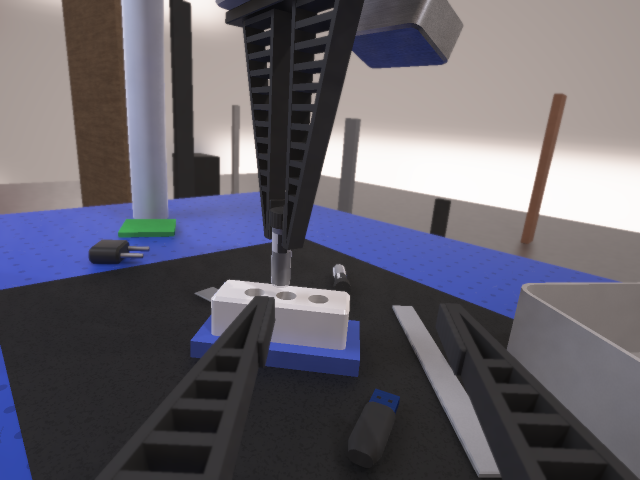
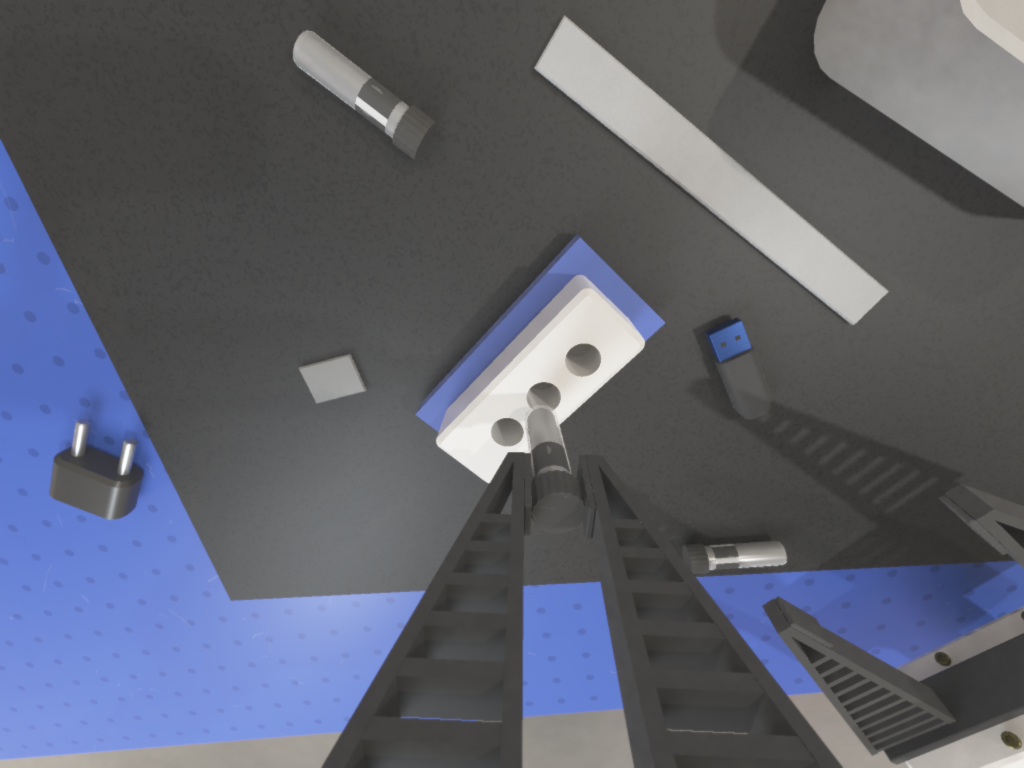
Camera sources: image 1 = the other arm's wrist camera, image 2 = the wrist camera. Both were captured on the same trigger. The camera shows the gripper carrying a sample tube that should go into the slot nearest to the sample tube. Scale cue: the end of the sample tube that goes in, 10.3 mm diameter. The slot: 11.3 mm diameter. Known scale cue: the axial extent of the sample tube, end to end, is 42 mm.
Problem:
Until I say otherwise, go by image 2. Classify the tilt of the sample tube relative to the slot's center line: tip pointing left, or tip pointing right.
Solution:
left
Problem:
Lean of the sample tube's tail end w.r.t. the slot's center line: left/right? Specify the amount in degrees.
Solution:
3.9° right
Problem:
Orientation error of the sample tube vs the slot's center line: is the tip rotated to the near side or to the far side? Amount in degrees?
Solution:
3.8° to the near side
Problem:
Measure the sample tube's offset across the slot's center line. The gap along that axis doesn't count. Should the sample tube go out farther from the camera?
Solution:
No
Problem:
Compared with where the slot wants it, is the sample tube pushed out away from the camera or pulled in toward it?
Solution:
Pushed out
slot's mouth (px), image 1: [286, 295]
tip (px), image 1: [280, 284]
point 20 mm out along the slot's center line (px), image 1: [288, 261]
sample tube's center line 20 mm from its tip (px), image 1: [281, 250]
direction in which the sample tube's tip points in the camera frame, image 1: [-0.07, 0.93, 0.37]
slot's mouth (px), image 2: [543, 397]
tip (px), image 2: [540, 417]
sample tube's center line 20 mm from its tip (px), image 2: [547, 456]
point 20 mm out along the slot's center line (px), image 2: [546, 428]
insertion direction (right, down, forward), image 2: [0.03, -0.41, 0.91]
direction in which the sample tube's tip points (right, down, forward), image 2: [-0.04, -0.46, 0.88]
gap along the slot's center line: 7 mm
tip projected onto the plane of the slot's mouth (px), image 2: [539, 407]
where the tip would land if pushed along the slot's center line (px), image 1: [280, 296]
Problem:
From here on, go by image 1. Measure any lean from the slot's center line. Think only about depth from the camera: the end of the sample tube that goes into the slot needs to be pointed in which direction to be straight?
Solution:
Toward the camera
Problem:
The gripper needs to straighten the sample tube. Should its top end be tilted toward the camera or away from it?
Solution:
away
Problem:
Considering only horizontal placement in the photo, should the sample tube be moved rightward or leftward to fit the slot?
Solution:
It should be moved rightward.
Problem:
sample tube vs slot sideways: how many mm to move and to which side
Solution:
3 mm, right
